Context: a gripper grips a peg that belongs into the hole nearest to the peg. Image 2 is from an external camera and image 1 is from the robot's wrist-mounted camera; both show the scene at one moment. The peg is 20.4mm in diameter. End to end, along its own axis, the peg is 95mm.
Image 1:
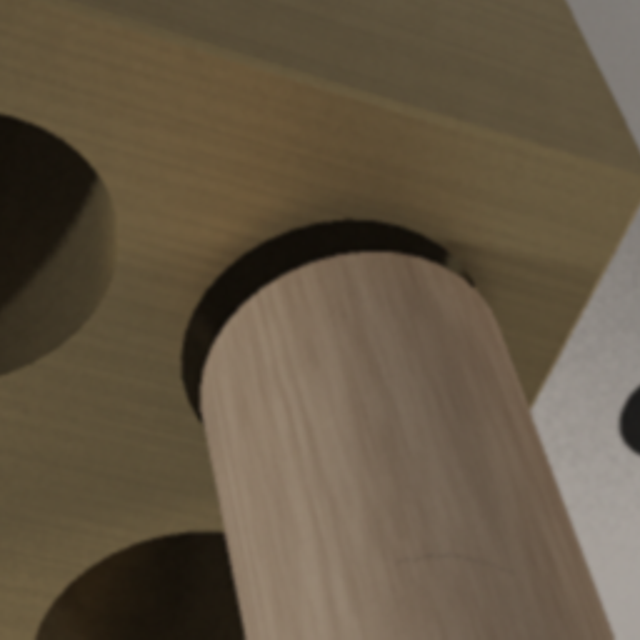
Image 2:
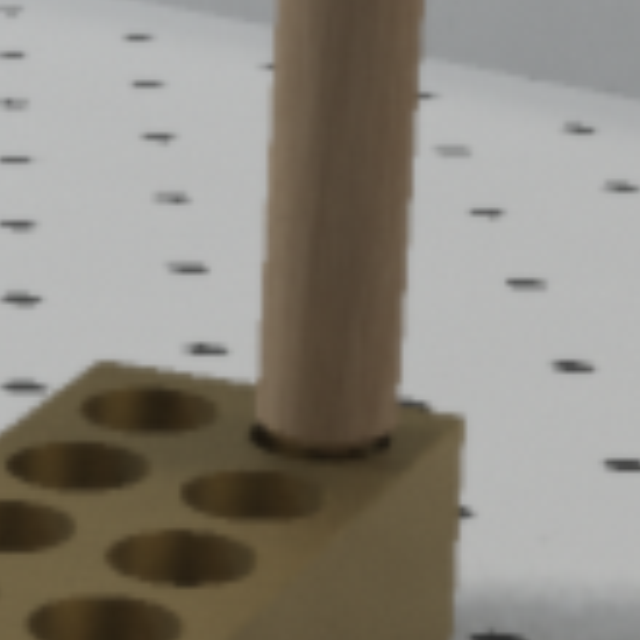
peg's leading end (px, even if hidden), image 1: [350, 363]
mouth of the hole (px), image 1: [335, 348]
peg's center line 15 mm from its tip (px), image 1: [388, 497]
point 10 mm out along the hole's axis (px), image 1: [358, 434]
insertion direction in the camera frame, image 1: [-0.33, -0.44, 0.84]
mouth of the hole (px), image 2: [319, 437]
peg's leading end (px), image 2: [325, 430]
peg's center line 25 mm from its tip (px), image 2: [335, 264]
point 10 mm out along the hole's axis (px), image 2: [322, 371]
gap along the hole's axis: 1 mm
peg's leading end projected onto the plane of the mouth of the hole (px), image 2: [325, 438]
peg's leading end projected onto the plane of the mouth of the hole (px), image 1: [347, 352]
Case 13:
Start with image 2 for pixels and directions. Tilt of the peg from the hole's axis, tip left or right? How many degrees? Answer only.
1° left
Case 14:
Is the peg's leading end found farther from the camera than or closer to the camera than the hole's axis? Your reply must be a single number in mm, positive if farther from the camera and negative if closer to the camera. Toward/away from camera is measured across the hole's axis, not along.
0
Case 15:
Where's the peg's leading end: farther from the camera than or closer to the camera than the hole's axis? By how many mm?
0 mm
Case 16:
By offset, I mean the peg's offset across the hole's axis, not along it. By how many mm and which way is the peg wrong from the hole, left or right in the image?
1 mm right
